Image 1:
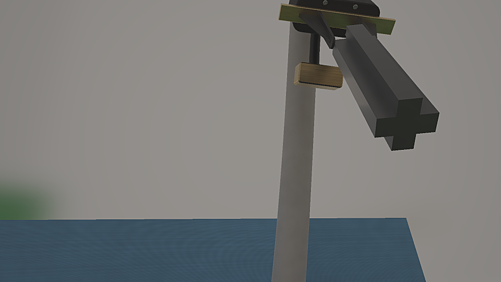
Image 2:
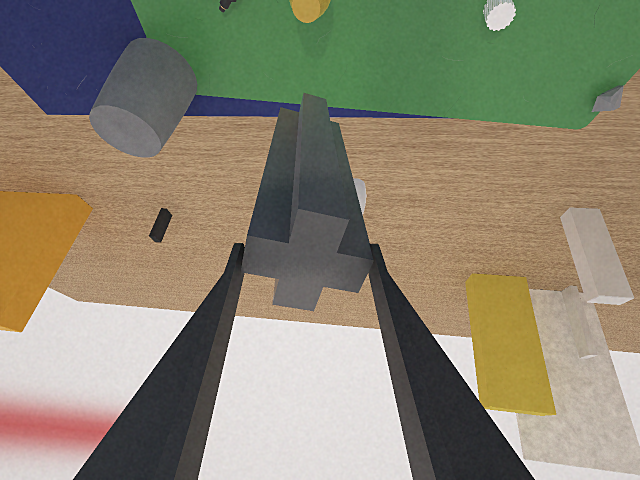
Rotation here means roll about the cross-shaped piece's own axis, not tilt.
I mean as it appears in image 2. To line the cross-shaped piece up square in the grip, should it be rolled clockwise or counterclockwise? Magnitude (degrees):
13.8 degrees counterclockwise
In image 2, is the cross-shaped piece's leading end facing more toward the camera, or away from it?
Away
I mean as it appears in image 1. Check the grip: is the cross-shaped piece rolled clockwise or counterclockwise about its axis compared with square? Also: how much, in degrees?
13.8 degrees counterclockwise
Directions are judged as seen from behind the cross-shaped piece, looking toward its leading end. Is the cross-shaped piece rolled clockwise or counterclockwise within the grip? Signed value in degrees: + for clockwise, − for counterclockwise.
13.8
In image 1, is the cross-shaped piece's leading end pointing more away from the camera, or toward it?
Toward
